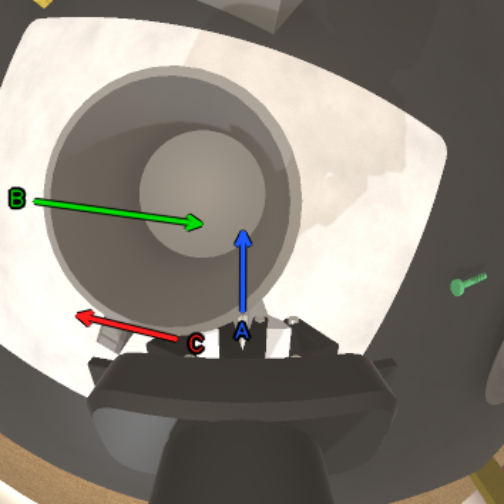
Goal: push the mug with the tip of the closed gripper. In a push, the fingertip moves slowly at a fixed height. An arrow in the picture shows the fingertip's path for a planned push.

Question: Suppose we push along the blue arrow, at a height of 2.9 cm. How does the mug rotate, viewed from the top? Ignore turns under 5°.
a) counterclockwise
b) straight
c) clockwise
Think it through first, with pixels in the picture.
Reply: The push goes from (242, 310) to (243, 233).
In the picture, it goes mostly up.
The center of mass is at (183, 207). Projected to the push's height, it's at (187, 206).
The push's line passes right of the center of mass.
Pushing up, right of the center of mass, turns it counterclockwise.
Answer: a
